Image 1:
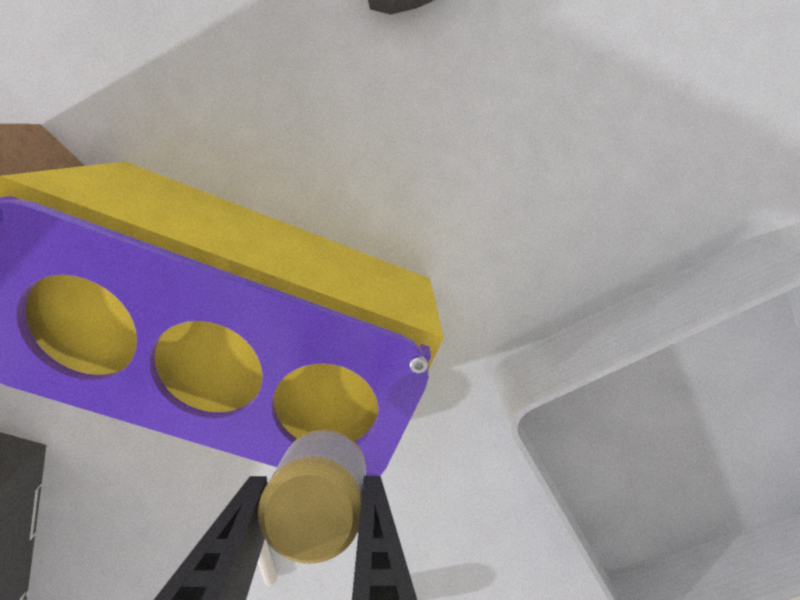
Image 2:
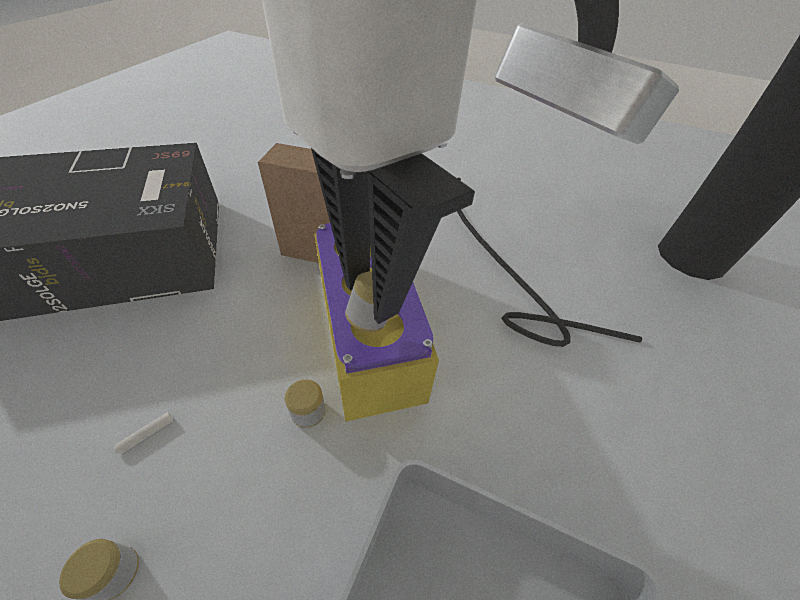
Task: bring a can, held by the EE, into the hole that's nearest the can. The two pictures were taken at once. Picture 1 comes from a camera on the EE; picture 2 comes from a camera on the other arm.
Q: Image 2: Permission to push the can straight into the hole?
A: Not yet. Tilt the can's tail end 16.4° left and 9.4° closer to the camera, pivoting on its leading end. Shift the can 7.6 mm right and 6.7 mm farther from the camera. Then slide it straight in.
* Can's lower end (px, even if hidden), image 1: [325, 467]
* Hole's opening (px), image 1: [325, 410]
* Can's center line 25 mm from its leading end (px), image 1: [310, 512]
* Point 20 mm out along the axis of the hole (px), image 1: [314, 454]
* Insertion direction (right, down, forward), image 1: [-0.01, -0.36, 0.93]
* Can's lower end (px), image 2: [364, 319]
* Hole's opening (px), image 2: [377, 324]
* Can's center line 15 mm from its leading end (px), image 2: [372, 300]
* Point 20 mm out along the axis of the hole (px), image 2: [377, 303]
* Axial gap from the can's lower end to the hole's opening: 13.9 mm
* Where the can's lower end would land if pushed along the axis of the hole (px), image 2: [365, 333]
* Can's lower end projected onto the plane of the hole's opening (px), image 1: [331, 436]
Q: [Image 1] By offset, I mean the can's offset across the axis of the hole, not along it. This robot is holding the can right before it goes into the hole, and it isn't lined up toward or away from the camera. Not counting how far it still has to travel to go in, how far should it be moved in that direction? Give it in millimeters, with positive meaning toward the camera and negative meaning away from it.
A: +9.4 mm
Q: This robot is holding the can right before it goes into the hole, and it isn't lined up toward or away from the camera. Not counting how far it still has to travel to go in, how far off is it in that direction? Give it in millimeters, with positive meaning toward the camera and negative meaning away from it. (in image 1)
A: -9.4 mm
